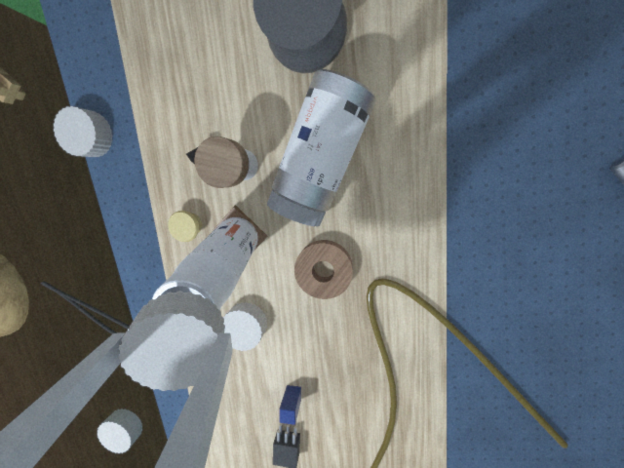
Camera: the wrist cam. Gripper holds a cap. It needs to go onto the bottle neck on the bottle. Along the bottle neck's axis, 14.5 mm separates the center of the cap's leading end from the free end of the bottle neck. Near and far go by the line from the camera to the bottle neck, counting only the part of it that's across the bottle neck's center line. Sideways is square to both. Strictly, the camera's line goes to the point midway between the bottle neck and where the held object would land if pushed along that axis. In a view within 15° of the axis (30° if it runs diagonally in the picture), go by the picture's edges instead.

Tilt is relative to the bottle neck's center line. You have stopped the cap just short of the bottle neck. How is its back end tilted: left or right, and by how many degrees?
Right, 9°
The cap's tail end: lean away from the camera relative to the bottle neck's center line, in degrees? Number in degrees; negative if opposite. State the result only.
-8
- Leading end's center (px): (181, 328)
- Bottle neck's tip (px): (183, 309)
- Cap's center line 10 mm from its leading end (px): (176, 341)
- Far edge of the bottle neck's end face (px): (169, 329)
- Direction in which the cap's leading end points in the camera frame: [-0.21, -0.31, 0.93]
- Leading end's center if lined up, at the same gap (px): (171, 326)
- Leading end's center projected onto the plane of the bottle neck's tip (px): (193, 310)
